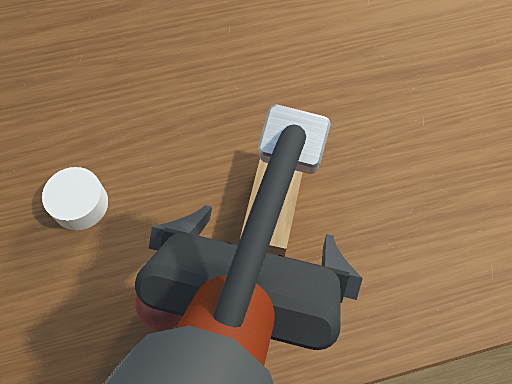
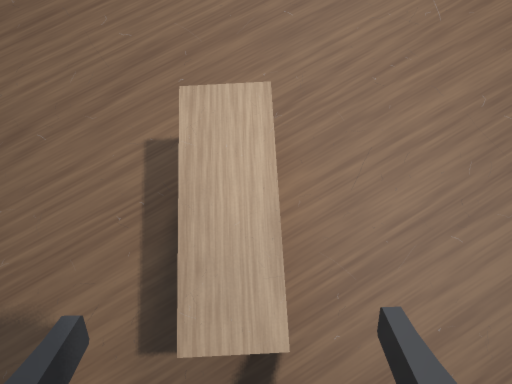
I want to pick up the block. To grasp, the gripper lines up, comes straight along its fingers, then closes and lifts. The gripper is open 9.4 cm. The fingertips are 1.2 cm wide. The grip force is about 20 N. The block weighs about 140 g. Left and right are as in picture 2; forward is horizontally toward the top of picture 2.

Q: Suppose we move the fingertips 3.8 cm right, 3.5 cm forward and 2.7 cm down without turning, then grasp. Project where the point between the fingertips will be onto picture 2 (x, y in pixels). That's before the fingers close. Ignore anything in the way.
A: [329, 230]

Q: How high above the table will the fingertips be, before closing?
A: 3.9 cm

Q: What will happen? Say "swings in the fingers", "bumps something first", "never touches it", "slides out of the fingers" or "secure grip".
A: bumps something first
